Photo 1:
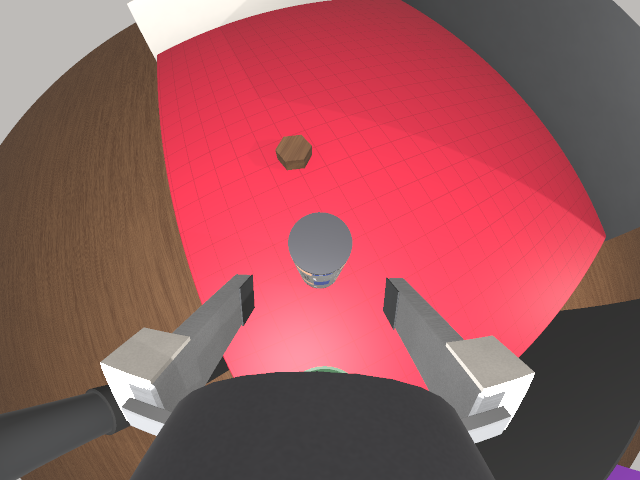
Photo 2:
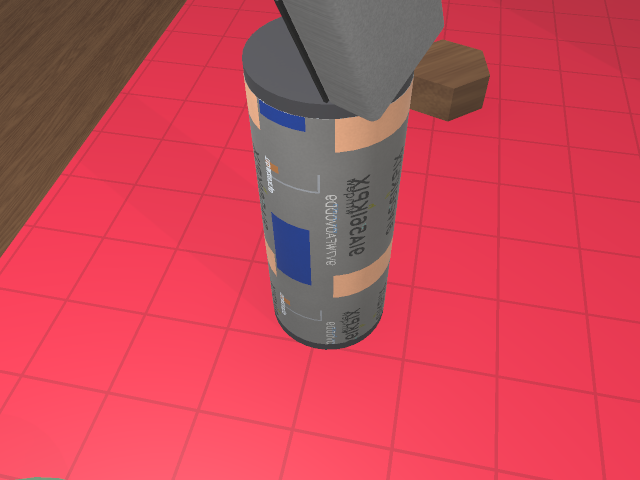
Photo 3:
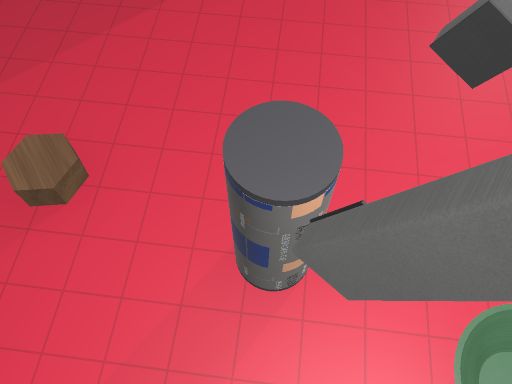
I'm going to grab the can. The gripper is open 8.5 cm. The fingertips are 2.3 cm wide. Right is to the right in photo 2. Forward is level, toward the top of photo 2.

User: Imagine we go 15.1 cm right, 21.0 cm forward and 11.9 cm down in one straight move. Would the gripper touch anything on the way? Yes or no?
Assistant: No
